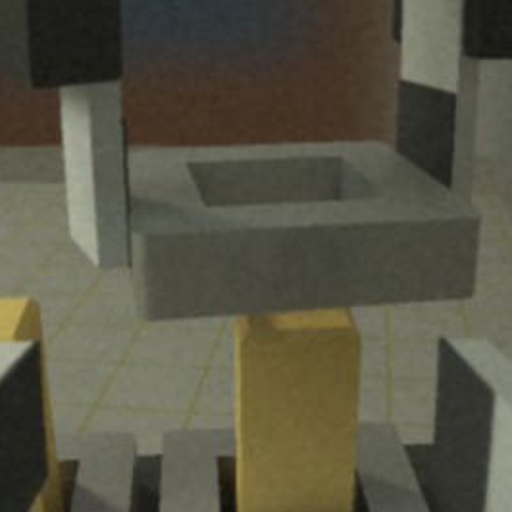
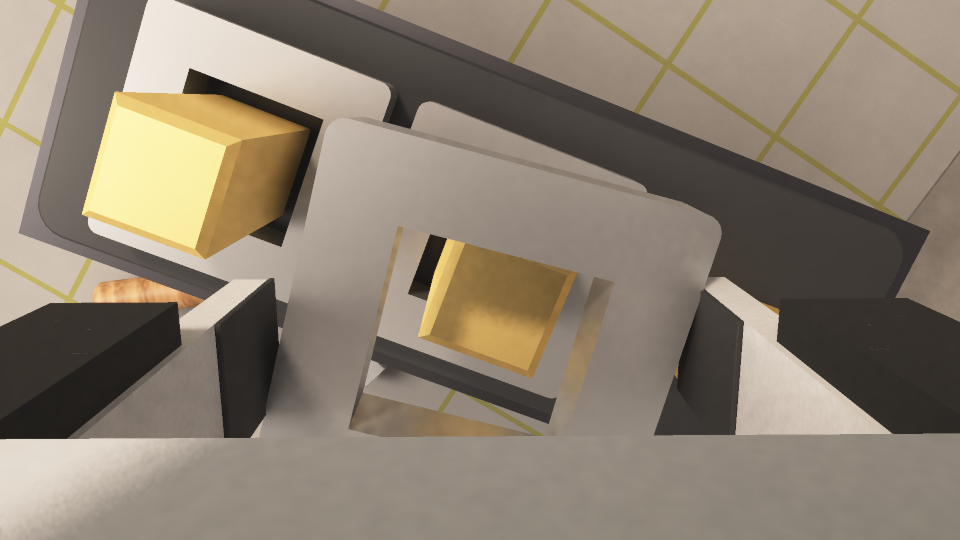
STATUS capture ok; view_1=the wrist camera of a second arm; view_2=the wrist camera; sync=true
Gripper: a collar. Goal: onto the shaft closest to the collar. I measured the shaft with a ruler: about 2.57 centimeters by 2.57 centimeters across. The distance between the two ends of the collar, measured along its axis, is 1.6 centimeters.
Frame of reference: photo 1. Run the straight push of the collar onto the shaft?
Not yet. Twist the collar 6.2° clockwise, as seen from its tail end. Then slide it straight on.
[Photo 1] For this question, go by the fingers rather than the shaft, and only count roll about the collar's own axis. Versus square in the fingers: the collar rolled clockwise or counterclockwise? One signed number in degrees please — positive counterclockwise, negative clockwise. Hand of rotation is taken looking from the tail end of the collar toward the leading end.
-15.2
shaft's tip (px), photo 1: [294, 307]
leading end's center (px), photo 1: [280, 251]
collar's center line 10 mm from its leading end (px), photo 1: [280, 206]
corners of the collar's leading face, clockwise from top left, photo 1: [123, 217], [379, 203], [479, 298], [137, 323]
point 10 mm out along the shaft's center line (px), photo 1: [295, 265]
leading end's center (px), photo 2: [478, 328]
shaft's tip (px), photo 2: [497, 305]
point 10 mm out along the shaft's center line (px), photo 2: [499, 319]
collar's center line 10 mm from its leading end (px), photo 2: [478, 345]
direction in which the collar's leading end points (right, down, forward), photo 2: [0.00, -0.22, 0.98]
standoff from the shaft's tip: 13.8 mm
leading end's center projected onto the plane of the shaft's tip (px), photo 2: [478, 308]
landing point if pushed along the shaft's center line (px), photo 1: [279, 311]
